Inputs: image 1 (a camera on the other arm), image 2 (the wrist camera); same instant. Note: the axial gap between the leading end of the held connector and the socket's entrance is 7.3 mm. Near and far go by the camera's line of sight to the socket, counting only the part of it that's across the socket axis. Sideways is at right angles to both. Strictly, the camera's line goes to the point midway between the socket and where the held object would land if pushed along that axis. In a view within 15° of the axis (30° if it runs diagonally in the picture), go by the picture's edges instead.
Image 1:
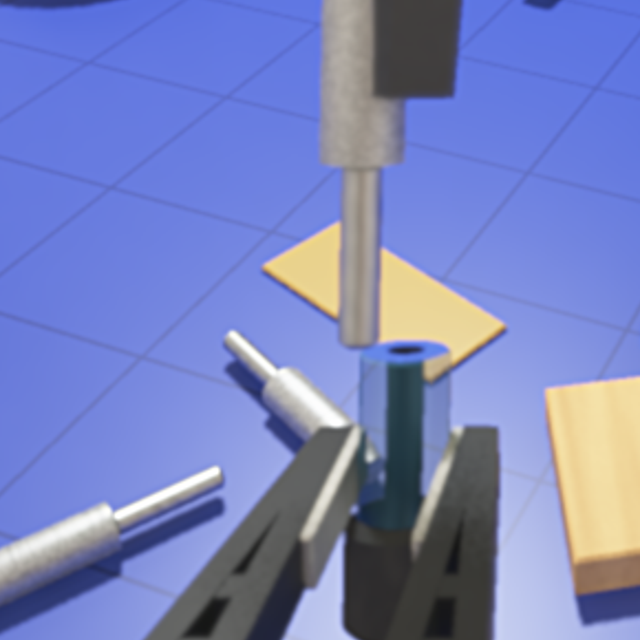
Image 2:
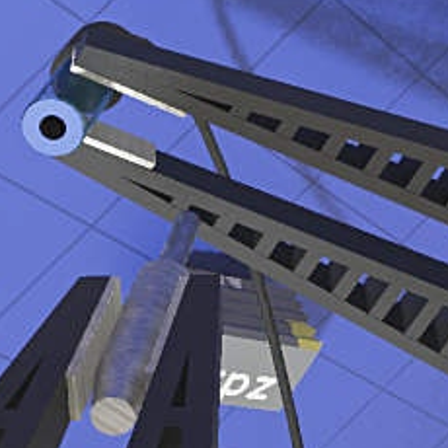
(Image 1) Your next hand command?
Move the held connector 4.9 mm right and 25.3 mm away from the camera. Then slide it straight in.
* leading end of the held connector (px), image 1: [358, 346]
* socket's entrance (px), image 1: [406, 350]
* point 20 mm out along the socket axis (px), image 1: [409, 180]
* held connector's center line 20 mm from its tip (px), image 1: [362, 141]
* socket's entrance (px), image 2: [52, 127]
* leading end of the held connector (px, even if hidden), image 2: [188, 220]
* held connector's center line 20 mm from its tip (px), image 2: [160, 292]
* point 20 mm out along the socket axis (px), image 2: [10, 187]
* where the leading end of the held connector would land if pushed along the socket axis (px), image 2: [197, 197]
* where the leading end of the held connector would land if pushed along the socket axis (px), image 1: [357, 420]
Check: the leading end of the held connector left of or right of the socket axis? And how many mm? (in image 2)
right, 25.8 mm
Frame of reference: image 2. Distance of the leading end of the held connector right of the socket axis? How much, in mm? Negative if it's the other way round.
25.8
